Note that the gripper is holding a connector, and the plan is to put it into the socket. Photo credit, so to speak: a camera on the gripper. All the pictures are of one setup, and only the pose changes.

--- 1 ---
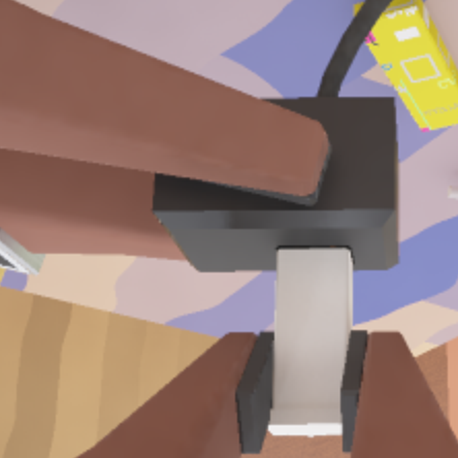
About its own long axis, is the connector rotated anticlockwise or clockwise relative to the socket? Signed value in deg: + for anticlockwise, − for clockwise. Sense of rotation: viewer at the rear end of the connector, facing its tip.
0

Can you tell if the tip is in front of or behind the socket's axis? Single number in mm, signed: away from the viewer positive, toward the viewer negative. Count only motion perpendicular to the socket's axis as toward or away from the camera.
0

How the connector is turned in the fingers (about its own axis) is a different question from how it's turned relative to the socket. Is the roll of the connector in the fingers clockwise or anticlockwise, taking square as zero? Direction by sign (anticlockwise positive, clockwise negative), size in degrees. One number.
0

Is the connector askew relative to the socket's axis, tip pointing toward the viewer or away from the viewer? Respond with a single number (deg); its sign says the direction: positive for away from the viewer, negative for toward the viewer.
0

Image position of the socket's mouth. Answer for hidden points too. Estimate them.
(316, 256)

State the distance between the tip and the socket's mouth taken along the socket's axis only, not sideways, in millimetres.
0 mm

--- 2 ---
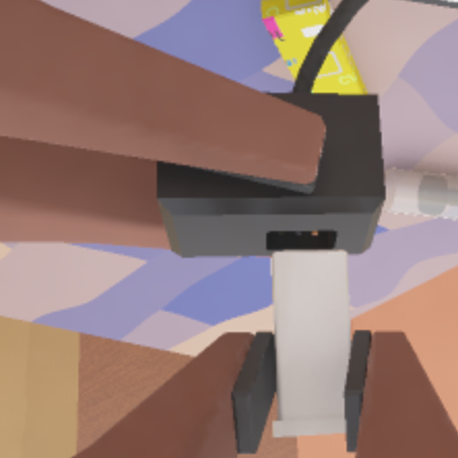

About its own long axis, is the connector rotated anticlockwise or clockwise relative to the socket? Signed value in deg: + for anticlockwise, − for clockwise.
-1

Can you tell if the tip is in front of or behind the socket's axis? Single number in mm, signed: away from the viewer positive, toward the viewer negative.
-11

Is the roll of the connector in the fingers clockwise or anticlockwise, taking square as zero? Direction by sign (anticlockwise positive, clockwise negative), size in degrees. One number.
-11

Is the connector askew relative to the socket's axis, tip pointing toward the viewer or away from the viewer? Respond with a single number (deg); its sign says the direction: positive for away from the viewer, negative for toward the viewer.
-11

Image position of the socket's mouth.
(301, 240)

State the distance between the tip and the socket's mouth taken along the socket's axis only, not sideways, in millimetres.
6 mm

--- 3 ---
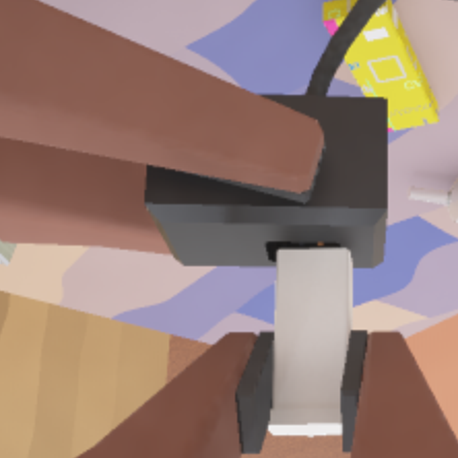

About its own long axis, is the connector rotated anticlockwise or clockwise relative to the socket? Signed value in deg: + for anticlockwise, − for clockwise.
4

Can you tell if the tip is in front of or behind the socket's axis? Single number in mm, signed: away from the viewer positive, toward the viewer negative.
-1

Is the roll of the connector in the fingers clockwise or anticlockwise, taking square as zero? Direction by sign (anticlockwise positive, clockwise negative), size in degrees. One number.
0

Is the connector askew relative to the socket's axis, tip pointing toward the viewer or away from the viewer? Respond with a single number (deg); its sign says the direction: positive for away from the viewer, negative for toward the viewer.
0

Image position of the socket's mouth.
(304, 252)

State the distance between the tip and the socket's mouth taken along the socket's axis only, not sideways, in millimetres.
1 mm

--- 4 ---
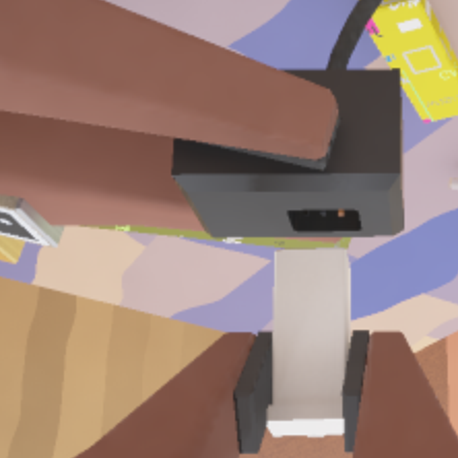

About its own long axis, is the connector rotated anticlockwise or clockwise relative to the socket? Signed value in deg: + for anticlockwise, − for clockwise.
0

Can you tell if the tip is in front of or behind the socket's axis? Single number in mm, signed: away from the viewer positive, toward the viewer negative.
-4

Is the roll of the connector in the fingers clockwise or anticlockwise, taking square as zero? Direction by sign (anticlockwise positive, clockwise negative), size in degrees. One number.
0

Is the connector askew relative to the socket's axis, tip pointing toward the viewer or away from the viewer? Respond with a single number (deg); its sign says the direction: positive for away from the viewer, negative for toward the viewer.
4

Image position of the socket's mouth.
(325, 221)

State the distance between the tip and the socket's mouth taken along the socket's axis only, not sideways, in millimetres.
7 mm

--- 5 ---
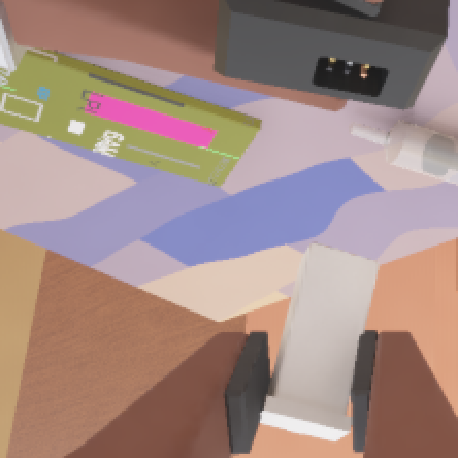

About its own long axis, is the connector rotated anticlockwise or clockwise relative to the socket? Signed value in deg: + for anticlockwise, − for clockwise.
-4

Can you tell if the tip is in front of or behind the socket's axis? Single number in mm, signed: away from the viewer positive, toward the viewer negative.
2

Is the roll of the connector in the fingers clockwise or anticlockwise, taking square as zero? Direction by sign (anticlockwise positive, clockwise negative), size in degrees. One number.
-19

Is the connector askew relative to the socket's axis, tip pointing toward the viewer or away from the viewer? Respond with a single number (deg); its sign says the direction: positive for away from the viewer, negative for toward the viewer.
1

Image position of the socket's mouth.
(350, 77)

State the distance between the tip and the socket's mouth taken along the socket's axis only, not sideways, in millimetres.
27 mm

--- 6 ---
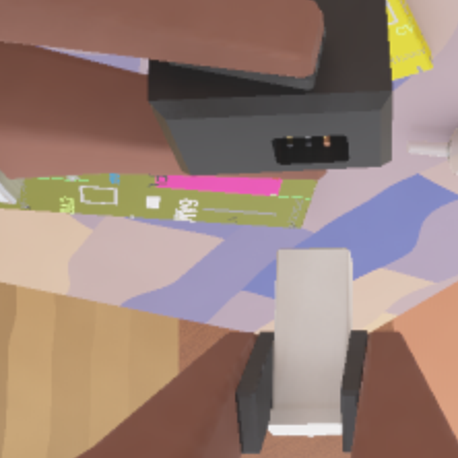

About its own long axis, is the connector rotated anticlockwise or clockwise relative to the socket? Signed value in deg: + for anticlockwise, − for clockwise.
3

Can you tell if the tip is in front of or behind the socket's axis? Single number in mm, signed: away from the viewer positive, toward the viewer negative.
4

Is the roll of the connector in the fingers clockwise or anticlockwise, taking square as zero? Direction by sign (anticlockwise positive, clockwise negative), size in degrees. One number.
0

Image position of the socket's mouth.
(311, 150)

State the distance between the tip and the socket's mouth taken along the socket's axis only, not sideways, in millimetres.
14 mm

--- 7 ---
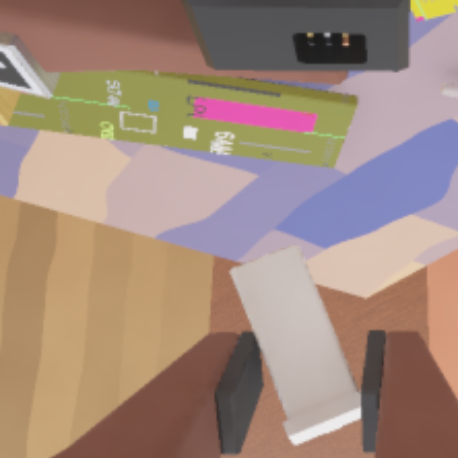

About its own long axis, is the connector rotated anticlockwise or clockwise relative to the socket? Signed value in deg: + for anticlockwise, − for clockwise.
0

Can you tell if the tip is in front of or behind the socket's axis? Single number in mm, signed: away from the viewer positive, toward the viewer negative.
3

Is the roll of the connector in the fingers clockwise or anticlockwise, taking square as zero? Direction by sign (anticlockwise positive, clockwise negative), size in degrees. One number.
-2

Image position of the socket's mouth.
(330, 48)

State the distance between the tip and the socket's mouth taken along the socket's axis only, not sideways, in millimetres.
31 mm

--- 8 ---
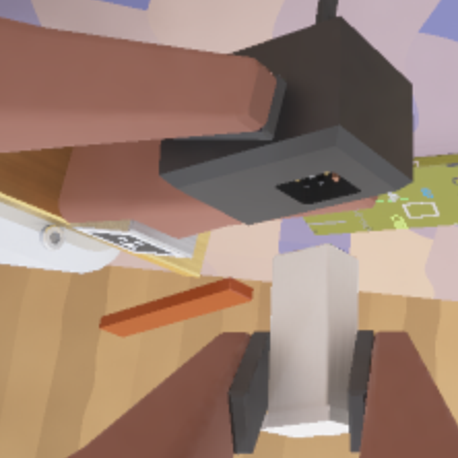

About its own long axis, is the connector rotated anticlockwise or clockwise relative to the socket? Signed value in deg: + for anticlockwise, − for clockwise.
2

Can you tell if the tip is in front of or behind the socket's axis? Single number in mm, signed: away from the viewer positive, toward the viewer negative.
-2

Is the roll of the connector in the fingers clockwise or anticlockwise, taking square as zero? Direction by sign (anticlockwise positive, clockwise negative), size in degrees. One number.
30

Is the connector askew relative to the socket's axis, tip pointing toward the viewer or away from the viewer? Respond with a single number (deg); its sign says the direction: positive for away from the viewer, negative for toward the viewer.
1

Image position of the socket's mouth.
(318, 189)

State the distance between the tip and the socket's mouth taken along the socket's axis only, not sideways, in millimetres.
11 mm
